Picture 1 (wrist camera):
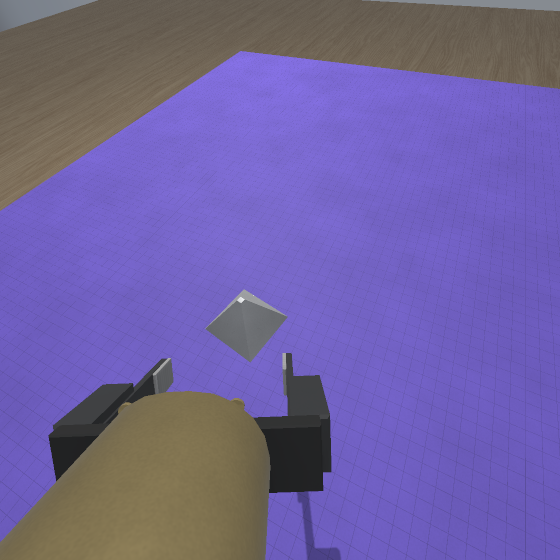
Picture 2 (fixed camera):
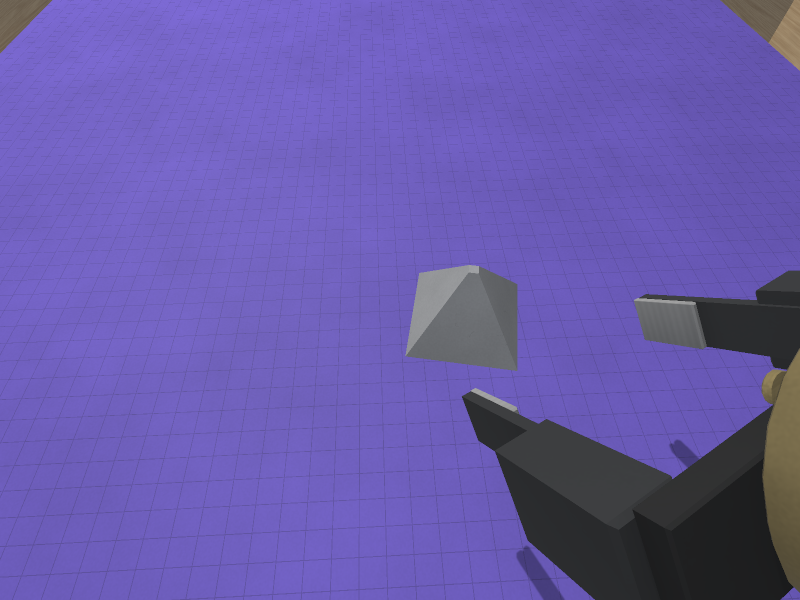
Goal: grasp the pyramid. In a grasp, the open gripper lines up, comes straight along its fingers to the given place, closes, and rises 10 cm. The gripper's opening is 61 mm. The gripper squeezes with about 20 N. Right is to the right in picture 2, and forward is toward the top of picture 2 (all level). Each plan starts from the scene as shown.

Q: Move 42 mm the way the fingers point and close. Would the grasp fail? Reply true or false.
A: true

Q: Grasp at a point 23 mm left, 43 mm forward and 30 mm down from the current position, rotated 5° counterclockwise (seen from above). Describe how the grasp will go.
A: It slips out of the fingers as they lift.

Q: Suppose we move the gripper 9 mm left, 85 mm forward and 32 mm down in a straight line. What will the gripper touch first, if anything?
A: The pyramid
